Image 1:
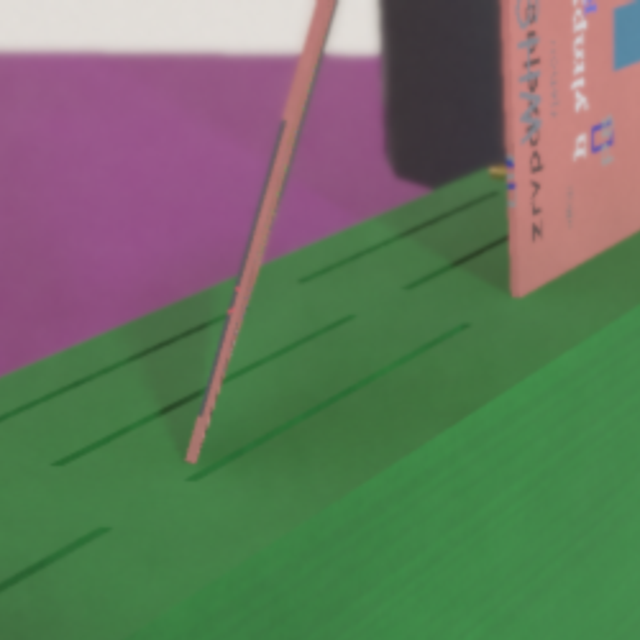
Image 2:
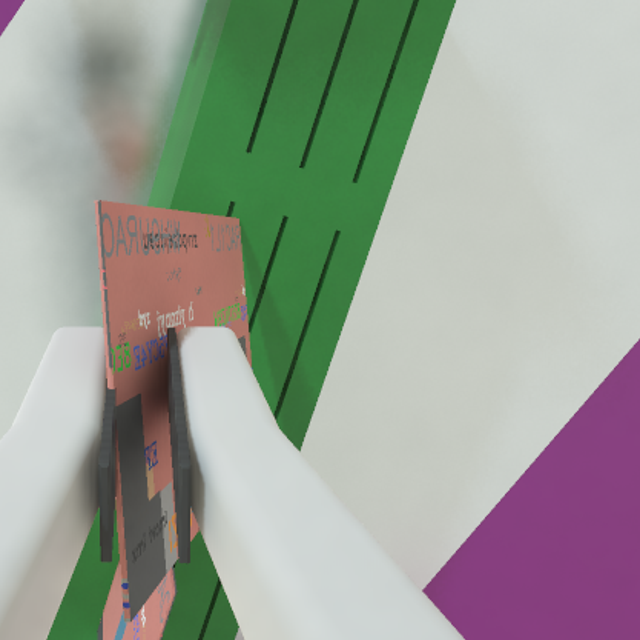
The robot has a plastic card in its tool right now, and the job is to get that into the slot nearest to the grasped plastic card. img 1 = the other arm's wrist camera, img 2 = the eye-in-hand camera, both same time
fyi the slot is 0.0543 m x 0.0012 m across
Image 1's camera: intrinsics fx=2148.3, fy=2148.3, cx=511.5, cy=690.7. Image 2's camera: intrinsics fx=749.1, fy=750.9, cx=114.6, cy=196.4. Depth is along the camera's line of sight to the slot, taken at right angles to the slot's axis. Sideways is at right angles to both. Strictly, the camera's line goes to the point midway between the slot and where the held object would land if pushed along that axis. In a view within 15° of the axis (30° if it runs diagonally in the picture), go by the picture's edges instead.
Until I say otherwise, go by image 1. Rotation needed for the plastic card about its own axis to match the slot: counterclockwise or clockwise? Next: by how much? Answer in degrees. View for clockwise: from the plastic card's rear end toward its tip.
23° clockwise

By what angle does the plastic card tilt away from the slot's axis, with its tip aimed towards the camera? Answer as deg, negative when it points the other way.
-19

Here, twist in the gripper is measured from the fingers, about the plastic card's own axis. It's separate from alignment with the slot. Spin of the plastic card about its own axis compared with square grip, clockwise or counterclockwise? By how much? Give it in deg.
4° counterclockwise

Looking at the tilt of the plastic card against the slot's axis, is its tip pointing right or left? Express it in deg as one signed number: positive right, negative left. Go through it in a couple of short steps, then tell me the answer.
Tip at (241, 307)
20 mm back along its center line: (295, 118)
If it were straight, that would be at (222, 89)
The difference has a component of 68.8 px right
At about 11.22 px/mm, that's 68.8 / 11.22 = 6.1 mm
Its rear end leans asin(6.1 / 20) = 18° that way, so its tip points left
Final answer: -18
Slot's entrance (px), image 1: (220, 382)
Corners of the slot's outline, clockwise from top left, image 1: (56, 461), (343, 317), (354, 318), (68, 462)
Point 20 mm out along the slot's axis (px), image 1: (201, 170)
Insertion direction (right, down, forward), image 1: [0.04, 0.91, 0.40]
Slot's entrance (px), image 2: (252, 320)
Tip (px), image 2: (247, 332)
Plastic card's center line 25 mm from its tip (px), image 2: (222, 346)
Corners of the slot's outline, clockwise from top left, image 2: (282, 219), (287, 221), (223, 416), (218, 415)
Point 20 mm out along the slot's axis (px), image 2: (270, 351)
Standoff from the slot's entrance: 7.2 mm
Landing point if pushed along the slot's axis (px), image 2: (241, 322)
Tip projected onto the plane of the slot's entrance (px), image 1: (247, 381)

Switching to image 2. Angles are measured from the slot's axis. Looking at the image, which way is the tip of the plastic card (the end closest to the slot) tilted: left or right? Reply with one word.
right

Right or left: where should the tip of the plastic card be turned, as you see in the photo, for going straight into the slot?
left
